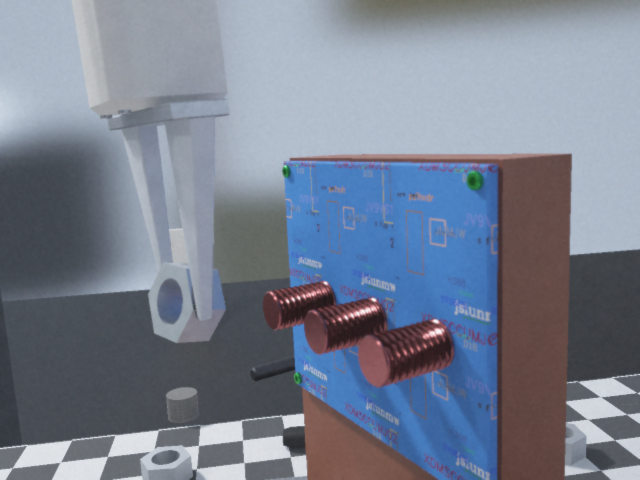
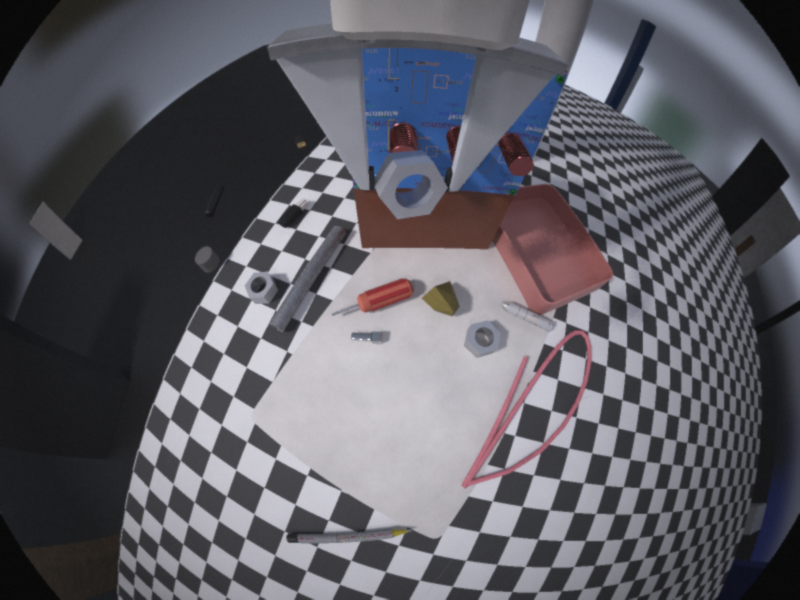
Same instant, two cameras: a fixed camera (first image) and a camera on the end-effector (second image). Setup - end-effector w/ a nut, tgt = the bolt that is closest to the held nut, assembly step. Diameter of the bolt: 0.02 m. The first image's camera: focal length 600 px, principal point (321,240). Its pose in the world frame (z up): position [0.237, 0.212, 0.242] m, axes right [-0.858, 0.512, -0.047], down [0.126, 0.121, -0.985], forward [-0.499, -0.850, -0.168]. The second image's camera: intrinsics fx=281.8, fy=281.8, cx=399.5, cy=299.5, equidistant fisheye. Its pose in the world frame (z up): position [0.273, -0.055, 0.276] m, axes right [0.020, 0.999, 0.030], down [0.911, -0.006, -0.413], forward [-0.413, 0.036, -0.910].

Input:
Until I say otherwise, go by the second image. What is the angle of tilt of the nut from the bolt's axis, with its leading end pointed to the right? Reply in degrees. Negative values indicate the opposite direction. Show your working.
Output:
Leading end at (405,177)
10 mm back along its center line: (410,185)
If it were straight, that would be at (405,189)
The difference has a component of 4.9 px to the right
At about 1.88 px/mm, that's 4.9 / 1.88 = 2.6 mm
Its rear end leans asin(2.6 / 10) = 15° that way, so its leading end points to the left
Answer: -15
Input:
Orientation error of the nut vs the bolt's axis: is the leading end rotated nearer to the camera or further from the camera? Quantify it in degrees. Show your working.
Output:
Leading end at (405,177)
10 mm back along its center line: (410,185)
If it were straight, that would be at (405,189)
The difference has a component of 2.7 px nearer to the camera
At about 1.35 px/mm, that's 2.7 / 1.35 = 2.0 mm
Its rear end leans asin(2.0 / 10) = 12° that way, so its leading end points further from the camera
Answer: Further, 12°
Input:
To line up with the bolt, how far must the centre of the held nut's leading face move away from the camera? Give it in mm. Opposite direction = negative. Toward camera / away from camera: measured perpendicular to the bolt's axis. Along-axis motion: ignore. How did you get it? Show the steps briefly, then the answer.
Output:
The second image: leading end at (405,177), bolt at (404,157)
The first image: leading end at (202,301), bolt at (270,311)
Let g be the gap along the axis, d the offset away from the second image's camera, and s the offset to the right in the second image
s ≈ 0.0 mm
In the second image it looks 11.5 mm out along the axis: 0.6 g + 0.8 d = 11.5
In the first image it looks 29.8 mm out along the axis: 0.91 g + 0.09 d - 0.4 s = 29.8
Solving: g = 33.8 mm, d = -11.0 mm
Answer: 11.0
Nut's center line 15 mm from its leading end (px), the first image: (173,301)
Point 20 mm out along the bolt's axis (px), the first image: (232,318)
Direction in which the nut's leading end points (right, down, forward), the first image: [0.69, 0.07, 0.72]
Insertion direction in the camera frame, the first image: [0.86, -0.13, 0.50]
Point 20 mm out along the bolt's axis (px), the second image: (405,175)
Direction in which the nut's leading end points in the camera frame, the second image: [-0.27, -0.77, 0.58]
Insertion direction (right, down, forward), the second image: [-0.02, -0.91, 0.41]
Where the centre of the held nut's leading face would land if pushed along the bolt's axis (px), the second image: (403,144)
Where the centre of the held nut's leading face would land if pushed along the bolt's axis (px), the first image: (268,289)
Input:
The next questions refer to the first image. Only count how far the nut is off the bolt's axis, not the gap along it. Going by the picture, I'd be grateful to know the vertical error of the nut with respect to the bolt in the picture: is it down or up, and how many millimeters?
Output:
Up, 10.5 mm
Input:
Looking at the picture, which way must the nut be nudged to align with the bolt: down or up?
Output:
Down
